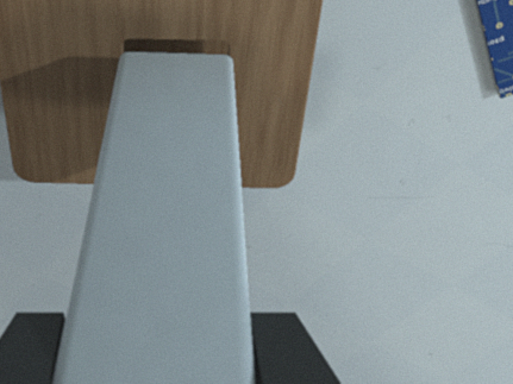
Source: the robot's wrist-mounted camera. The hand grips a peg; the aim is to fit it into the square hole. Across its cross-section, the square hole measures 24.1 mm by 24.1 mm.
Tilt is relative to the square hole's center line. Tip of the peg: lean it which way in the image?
Left
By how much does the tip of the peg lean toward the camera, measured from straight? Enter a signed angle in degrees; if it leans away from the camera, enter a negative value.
-2°
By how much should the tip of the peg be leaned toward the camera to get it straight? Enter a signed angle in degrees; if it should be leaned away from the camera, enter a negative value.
2°
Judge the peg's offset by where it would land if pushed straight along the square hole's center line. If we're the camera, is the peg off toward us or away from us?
toward us
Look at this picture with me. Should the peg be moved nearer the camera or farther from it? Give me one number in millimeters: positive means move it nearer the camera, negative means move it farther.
-2 mm
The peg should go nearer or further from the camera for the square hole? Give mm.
Further, 2 mm.
